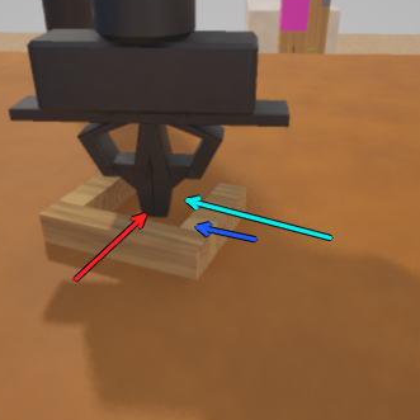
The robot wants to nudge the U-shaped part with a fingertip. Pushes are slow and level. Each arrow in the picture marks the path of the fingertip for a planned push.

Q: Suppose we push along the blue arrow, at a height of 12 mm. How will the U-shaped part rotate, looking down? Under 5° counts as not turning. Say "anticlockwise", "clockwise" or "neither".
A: neither
